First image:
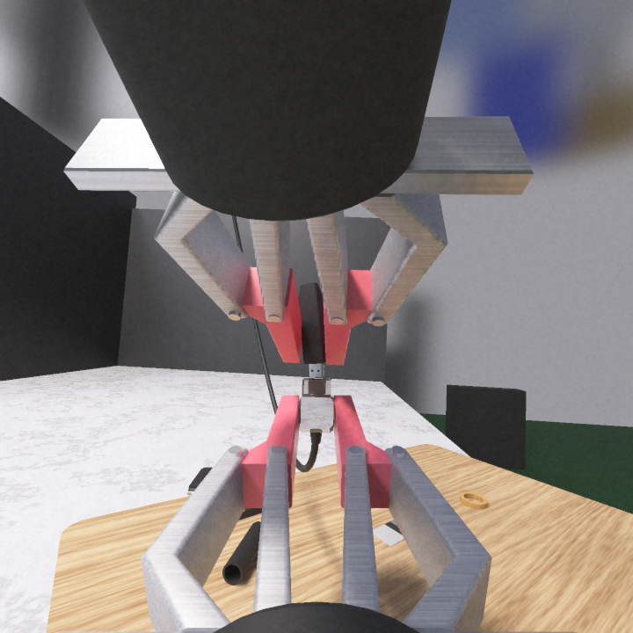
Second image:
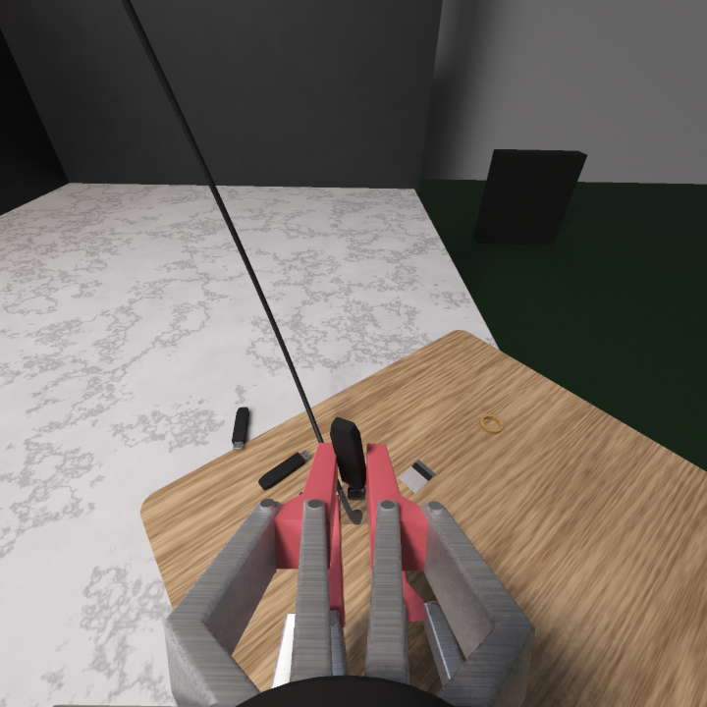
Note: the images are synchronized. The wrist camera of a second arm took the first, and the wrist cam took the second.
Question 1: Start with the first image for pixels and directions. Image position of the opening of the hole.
(317, 379)
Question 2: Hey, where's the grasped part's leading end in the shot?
(317, 377)
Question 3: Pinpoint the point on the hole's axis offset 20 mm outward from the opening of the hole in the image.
(318, 338)
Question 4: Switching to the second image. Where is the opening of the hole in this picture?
(356, 489)
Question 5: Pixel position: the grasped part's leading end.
(356, 488)
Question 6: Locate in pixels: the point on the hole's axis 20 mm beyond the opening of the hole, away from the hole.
(356, 465)
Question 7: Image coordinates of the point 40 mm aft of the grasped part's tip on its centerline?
(345, 434)
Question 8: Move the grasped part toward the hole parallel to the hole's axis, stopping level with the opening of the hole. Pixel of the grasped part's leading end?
(356, 489)
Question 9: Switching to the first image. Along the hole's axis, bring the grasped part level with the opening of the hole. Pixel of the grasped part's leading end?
(317, 379)
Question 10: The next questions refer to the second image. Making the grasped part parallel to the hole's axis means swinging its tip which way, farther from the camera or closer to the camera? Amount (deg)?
farther, 0.3°
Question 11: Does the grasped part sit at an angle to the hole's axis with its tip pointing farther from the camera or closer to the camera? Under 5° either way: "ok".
ok
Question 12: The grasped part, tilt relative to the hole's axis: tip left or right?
right
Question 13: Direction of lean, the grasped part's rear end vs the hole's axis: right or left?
left
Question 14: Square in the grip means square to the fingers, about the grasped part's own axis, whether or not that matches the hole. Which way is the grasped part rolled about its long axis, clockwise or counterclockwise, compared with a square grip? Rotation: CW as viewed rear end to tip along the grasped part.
clockwise
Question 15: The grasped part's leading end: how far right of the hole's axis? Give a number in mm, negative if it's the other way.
0.0
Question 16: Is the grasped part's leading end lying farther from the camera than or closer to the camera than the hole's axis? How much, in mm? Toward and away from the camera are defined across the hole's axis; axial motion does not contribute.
farther, 0.1 mm
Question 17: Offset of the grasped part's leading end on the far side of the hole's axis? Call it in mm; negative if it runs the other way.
0.1
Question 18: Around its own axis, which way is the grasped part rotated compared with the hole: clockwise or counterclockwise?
clockwise
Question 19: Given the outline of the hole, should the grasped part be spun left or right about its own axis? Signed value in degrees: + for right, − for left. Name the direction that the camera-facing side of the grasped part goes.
27.3
